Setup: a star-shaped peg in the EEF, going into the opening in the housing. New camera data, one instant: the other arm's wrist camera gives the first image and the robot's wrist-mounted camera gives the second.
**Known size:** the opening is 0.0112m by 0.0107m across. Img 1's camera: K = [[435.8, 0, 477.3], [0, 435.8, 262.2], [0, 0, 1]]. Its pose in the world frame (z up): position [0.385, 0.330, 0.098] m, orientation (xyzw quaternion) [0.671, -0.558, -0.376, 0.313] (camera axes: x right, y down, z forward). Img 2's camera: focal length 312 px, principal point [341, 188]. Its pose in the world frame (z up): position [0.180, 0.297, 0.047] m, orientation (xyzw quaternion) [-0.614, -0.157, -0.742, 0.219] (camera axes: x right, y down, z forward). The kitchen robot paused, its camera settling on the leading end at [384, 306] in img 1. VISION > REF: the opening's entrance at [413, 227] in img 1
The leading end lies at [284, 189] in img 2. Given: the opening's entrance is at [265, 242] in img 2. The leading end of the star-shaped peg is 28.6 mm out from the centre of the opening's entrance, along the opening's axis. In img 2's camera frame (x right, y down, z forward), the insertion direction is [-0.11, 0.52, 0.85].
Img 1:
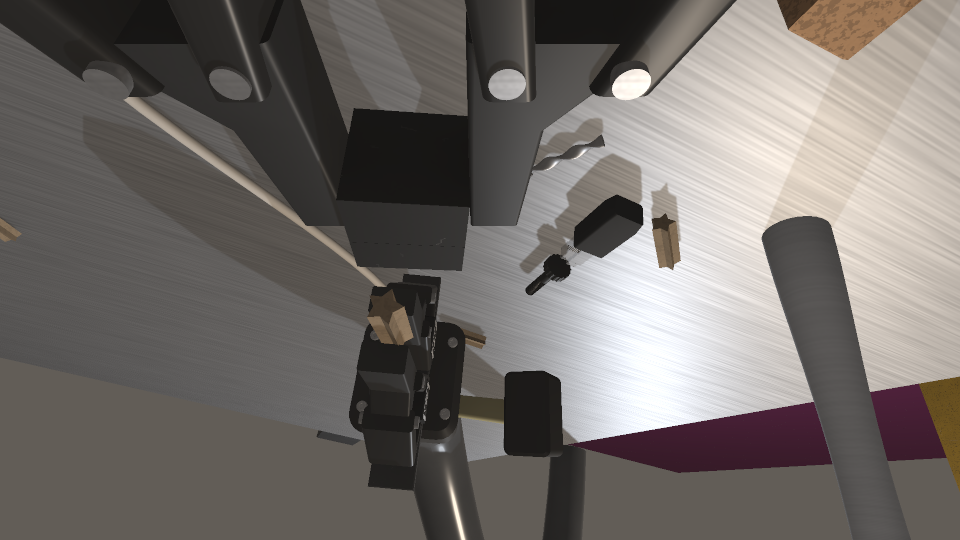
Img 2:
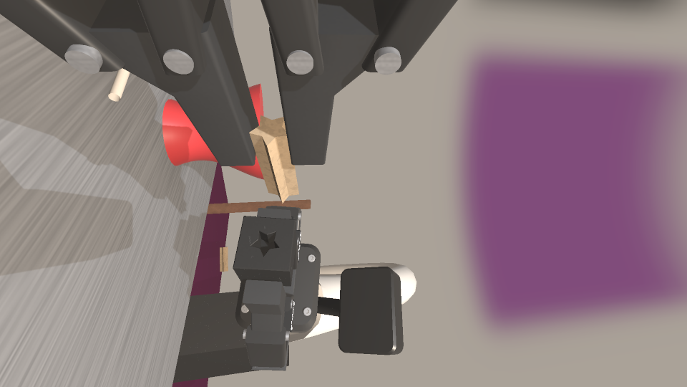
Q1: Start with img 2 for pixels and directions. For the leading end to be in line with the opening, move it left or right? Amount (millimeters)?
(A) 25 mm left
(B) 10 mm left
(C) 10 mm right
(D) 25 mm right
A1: B
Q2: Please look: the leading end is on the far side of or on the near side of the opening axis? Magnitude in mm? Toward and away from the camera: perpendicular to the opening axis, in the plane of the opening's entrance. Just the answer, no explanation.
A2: Far side, 6 mm
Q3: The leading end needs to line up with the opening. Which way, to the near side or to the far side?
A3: Near side
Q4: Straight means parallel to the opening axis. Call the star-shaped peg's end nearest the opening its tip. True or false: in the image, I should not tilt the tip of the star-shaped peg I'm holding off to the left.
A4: False
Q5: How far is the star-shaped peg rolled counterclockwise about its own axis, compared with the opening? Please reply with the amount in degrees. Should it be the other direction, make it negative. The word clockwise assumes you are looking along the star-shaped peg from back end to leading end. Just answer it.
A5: -0.3
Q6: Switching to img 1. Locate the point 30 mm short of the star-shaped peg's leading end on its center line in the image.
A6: [396, 335]
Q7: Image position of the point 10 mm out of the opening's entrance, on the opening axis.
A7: [415, 249]
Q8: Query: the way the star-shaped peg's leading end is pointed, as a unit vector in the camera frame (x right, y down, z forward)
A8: [0.05, -0.42, -0.91]
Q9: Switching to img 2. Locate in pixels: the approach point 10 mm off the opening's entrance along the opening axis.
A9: [263, 232]
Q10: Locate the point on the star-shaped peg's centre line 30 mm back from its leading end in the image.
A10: [271, 133]
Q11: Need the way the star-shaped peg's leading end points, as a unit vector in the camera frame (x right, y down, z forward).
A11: [-0.05, 0.49, 0.87]
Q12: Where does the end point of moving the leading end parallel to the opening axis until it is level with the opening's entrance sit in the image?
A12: [287, 224]
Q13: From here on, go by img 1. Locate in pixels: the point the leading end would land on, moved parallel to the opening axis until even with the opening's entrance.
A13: [371, 255]
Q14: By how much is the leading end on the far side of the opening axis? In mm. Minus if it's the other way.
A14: -6
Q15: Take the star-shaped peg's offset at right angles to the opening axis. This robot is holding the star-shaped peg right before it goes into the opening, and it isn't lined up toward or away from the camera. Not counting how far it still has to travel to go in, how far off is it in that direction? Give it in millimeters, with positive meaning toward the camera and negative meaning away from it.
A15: +6 mm
